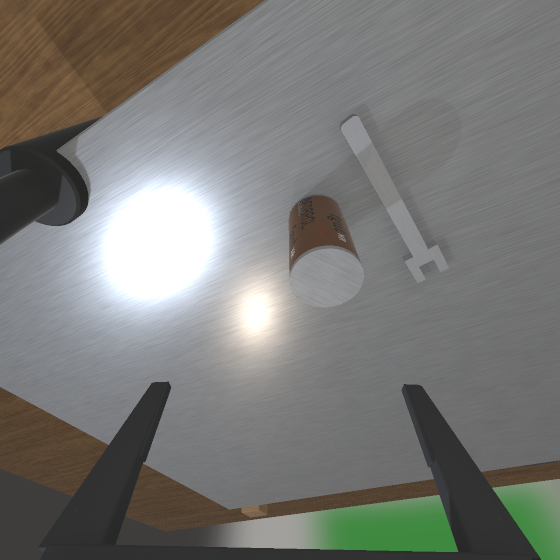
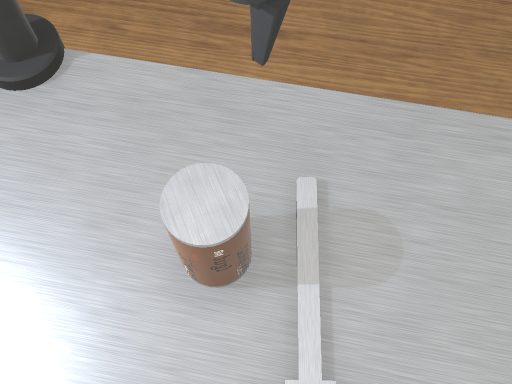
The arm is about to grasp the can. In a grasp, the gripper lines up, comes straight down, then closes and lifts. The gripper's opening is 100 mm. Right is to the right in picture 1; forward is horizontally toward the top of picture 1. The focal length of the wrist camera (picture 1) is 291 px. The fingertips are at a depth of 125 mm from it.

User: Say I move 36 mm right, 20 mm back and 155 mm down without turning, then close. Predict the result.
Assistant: It slips out as the fingers close.
